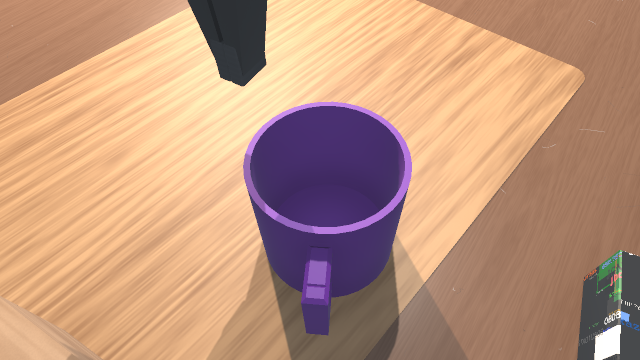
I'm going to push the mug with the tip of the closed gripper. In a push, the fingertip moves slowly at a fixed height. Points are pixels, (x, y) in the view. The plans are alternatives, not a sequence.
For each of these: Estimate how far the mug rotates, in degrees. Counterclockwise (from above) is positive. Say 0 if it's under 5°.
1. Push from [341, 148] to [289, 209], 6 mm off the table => 27
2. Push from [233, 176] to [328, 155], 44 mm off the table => -46
